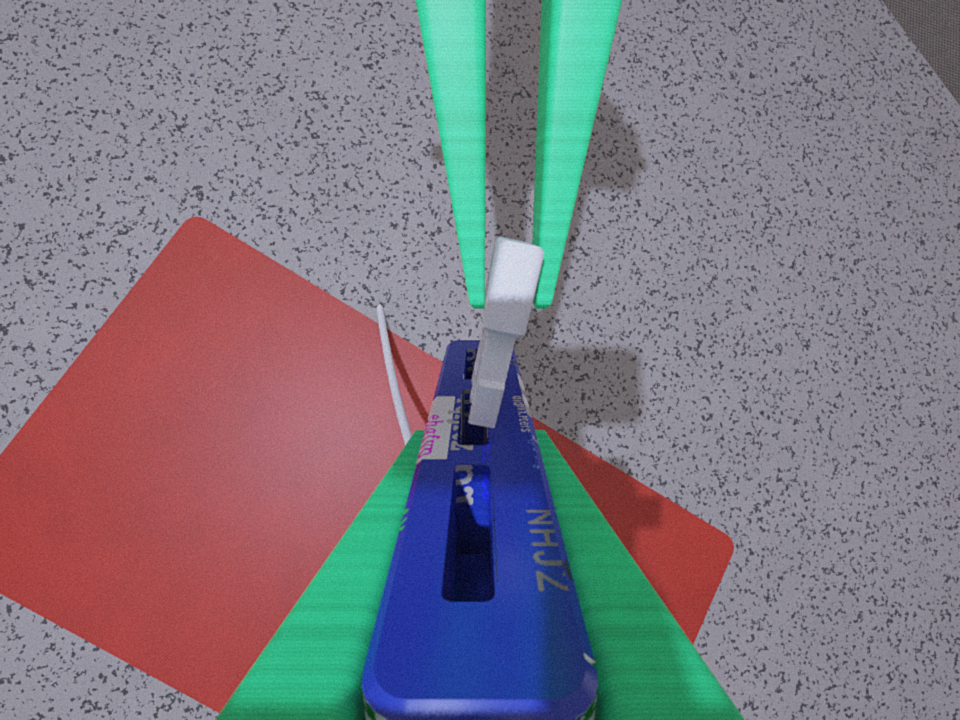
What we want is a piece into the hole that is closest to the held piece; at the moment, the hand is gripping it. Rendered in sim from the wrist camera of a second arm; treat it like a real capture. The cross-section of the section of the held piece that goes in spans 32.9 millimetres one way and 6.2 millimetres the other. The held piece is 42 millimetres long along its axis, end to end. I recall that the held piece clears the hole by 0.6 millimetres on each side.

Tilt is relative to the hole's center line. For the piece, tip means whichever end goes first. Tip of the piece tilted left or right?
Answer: Left
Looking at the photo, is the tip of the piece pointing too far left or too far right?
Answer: It's pointing too far left.
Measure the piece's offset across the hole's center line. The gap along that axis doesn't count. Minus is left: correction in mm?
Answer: -2.1 mm
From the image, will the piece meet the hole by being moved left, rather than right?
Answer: Yes
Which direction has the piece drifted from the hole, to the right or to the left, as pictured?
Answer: It has drifted to the right.
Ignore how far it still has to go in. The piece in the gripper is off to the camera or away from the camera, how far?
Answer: Away from the camera, 2.6 mm.
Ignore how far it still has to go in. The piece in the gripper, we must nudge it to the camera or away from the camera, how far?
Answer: To the camera, 2.6 mm.
